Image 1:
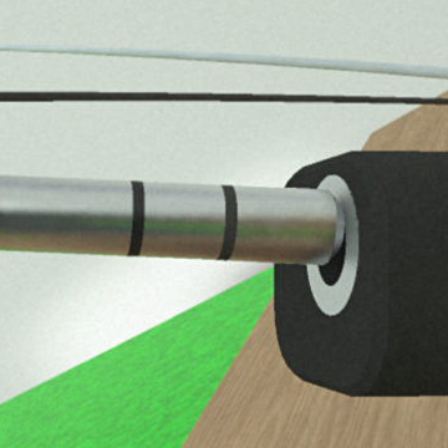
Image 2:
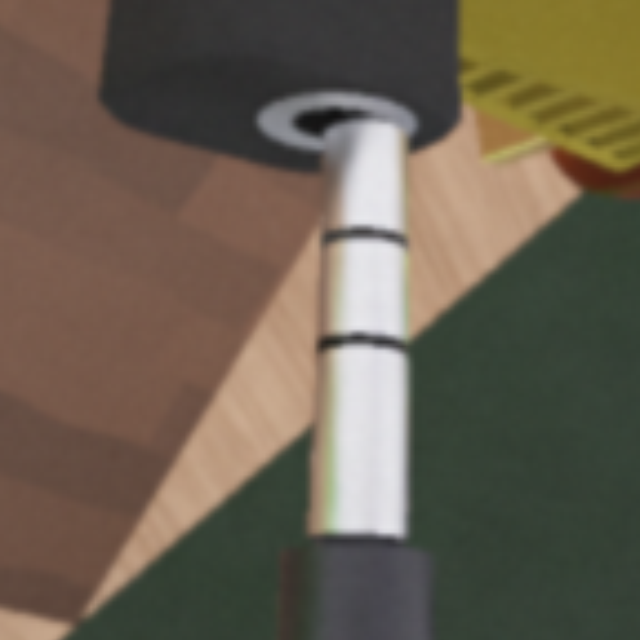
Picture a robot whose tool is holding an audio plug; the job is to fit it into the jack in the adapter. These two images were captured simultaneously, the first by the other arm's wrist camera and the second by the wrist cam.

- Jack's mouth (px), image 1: (330, 245)
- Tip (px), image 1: (335, 227)
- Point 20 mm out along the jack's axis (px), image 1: (99, 244)
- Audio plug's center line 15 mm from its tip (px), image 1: (157, 219)
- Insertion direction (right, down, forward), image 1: [1.00, 0.00, 0.05]
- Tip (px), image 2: (366, 127)
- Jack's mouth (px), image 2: (337, 123)
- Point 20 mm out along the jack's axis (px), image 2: (329, 394)
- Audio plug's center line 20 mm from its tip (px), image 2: (361, 395)
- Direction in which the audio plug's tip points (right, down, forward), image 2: [0.02, -0.87, 0.50]
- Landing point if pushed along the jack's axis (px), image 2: (366, 123)
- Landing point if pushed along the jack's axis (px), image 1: (338, 227)

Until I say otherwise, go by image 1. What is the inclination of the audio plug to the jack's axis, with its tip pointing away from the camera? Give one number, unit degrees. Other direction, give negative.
-2

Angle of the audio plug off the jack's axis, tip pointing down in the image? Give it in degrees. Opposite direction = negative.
2

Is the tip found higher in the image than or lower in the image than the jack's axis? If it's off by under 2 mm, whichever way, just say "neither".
neither

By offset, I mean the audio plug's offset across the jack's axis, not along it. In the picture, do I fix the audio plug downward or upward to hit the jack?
Fix it downward in the picture.

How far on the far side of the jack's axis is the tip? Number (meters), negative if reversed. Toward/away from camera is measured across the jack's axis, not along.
-0.0016
